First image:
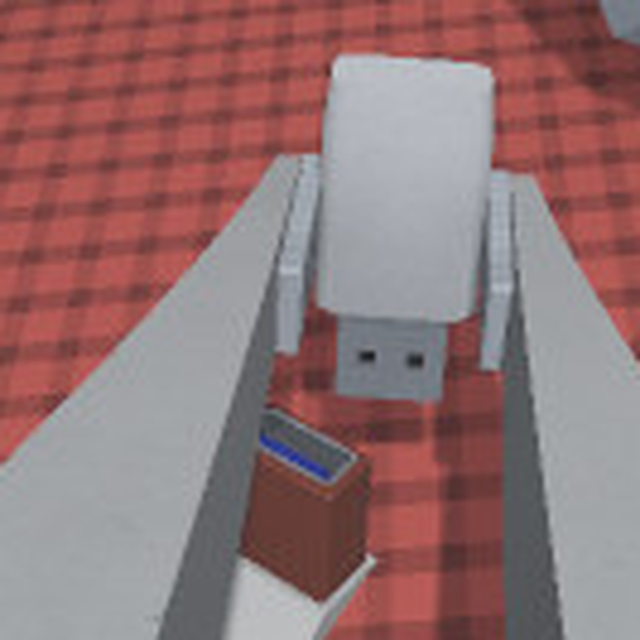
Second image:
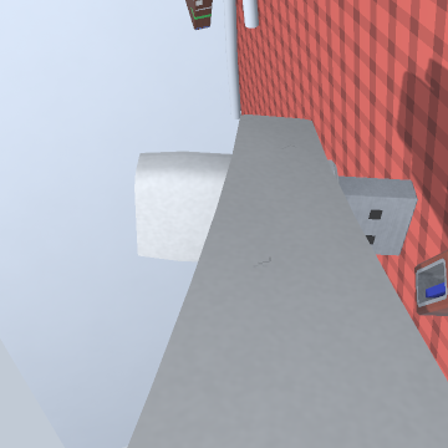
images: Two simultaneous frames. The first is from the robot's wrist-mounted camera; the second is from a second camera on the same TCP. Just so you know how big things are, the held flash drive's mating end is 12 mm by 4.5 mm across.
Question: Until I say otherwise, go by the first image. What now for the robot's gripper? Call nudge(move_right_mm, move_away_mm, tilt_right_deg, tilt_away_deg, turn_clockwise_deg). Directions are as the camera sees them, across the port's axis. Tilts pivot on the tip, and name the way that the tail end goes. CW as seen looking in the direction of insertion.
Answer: nudge(-9.9, -3.9, 0, 0, 32)
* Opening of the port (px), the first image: (296, 445)
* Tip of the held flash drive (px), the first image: (388, 387)
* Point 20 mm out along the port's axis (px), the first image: (304, 296)
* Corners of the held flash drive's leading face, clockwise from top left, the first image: (337, 370), (441, 378), (440, 404), (334, 396)
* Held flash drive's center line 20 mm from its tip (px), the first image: (400, 237)
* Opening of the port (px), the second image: (430, 283)
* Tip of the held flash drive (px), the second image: (406, 218)
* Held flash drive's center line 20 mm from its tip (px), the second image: (275, 212)
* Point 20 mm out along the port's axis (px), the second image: (305, 278)
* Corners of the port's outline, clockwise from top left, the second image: (417, 274), (444, 261), (446, 295), (418, 303)
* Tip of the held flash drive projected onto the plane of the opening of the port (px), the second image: (440, 220)
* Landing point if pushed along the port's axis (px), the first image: (385, 426)
